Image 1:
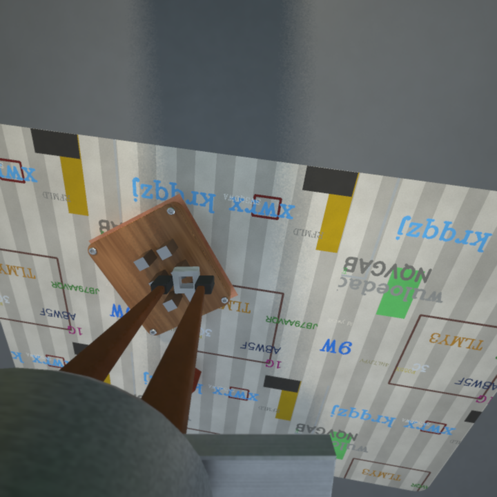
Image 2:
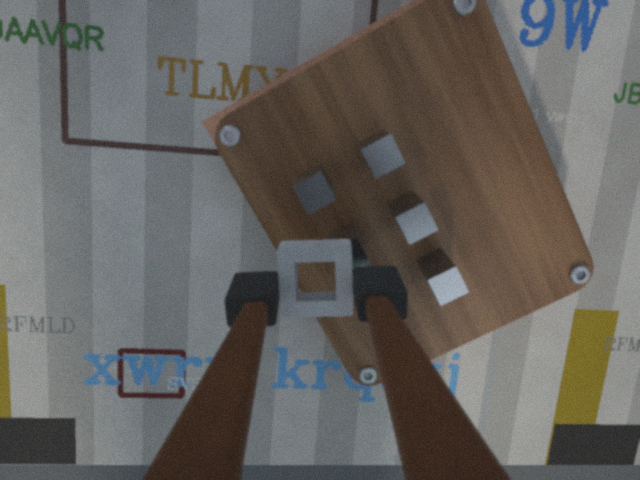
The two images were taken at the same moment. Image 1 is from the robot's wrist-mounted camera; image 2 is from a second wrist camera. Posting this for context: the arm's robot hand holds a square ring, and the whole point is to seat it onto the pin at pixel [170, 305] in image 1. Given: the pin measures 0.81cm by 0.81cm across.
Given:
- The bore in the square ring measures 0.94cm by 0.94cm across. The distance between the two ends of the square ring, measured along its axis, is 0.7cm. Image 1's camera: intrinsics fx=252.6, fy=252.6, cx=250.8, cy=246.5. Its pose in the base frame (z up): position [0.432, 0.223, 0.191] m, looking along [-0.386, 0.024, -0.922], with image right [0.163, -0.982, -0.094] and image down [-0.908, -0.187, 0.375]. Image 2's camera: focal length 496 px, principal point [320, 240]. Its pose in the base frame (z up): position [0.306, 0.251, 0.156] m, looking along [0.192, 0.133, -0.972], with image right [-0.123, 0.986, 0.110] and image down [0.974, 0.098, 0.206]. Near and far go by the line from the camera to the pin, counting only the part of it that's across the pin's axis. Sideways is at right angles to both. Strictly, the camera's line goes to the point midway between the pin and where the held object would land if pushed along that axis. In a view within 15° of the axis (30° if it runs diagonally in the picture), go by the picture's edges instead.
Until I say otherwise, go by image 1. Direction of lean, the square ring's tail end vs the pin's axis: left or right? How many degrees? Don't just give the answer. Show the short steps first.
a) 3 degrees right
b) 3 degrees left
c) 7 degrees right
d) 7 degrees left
Leading end at [187, 277]
10 mm back along its center line: [185, 284]
If it were straight, that would be at [184, 283]
The difference has a component of 0.9 px right
At about 1.53 px/mm, that's 0.9 / 1.53 = 0.6 mm
Its tail end leans asin(0.6 / 10) = 3° that way, so its leading end points left
Answer: a
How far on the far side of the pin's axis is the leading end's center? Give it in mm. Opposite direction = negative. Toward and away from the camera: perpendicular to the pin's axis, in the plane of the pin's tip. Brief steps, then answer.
Leading end at [187, 277], pin at [170, 305]
Gap along the axis ≈ 7.0 mm
Pushed straight on, it lands at [190, 273]
Its miss has a component of 38.0 px towards the camera
Scale that way ≈ 1.19 px/mm
Offset = 38.0 / 1.19 = 31.9 mm
Answer: -31.9
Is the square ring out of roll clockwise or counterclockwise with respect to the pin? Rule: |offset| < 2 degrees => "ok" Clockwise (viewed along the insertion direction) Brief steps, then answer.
Across its leading end, its midline runs from [175, 277] to [200, 277]
Matched to the pin, that would run from [177, 282] to [198, 272]
So it's rolled about 26° clockwise
Answer: Clockwise
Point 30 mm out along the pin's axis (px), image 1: [156, 330]
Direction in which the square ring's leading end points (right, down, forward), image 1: [-0.05, -0.39, 0.92]
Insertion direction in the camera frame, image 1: [-0.02, -0.32, 0.95]
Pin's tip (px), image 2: [383, 156]
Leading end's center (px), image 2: [316, 273]
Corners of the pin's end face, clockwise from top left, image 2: [360, 149], [390, 133], [405, 163], [375, 179]
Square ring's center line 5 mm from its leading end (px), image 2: [315, 279]
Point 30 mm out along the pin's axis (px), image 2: [403, 173]
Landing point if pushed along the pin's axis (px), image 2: [317, 264]
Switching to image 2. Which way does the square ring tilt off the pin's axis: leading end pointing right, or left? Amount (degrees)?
2 degrees right
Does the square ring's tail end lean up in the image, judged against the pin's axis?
Yes
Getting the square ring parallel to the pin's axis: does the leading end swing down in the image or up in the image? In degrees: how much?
4 degrees up
